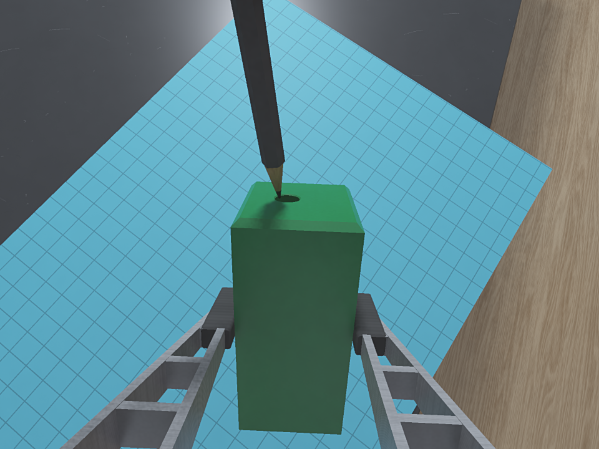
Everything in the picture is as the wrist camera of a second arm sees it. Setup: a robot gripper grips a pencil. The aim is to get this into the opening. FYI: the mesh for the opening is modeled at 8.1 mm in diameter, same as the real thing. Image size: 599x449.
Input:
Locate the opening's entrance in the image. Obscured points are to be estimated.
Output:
(287, 198)

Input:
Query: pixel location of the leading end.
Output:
(279, 197)

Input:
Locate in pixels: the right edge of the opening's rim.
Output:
(299, 198)

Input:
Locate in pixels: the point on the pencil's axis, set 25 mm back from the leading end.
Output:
(267, 127)

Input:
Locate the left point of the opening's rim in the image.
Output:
(274, 197)

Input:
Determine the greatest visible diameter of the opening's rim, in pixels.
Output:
25

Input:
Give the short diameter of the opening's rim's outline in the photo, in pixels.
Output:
8

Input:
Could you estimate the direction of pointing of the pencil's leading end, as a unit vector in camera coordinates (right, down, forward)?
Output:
[0.09, 0.72, 0.69]

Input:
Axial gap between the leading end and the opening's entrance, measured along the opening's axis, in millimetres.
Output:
0 mm

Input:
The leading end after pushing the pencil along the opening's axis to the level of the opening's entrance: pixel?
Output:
(279, 198)

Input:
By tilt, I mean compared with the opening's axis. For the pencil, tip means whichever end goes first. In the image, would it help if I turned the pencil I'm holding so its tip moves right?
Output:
No

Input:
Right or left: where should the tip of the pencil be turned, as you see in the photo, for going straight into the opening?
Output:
left

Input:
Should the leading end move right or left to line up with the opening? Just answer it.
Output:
Right

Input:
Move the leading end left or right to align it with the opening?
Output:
Right

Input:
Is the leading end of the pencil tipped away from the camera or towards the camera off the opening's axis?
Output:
Away

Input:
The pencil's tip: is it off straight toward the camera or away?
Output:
Away, by 21°.
